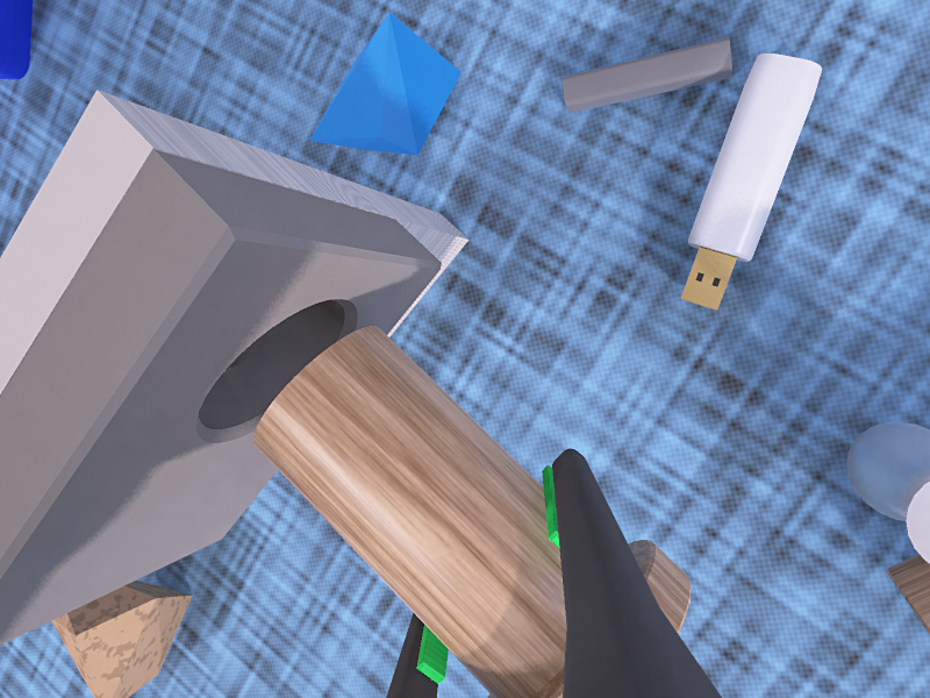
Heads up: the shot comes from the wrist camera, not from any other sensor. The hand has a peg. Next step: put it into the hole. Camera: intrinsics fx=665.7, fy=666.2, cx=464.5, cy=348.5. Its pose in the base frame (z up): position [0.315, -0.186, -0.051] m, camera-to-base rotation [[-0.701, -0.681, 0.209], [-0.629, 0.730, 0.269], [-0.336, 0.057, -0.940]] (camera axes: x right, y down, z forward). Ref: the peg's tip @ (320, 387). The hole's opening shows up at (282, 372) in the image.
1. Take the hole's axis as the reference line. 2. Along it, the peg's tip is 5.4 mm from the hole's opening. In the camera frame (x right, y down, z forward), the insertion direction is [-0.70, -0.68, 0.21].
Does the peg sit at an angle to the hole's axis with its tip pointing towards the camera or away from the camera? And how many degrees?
Towards, 3°

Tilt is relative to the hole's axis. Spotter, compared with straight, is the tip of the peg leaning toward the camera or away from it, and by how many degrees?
Toward the camera, 3°

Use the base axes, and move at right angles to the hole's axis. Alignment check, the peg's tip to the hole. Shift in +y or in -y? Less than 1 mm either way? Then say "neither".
+y

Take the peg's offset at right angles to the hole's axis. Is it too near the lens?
No

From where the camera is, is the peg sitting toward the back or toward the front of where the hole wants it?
back

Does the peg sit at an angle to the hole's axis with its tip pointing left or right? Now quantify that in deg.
Left, 1°

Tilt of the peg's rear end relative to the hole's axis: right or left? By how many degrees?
Right, 1°

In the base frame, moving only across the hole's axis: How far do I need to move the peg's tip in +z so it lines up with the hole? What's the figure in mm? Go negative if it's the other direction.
3.2

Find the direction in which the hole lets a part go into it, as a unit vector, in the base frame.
[1.00, 0.00, 0.00]

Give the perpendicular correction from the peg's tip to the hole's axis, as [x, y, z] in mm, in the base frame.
[0.0, 1.4, 3.2]
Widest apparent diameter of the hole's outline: 184 px
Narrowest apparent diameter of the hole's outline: 66 px
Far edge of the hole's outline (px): (303, 393)
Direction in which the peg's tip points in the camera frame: [-0.72, -0.68, 0.16]
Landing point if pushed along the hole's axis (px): (299, 364)
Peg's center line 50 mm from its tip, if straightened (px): (543, 623)
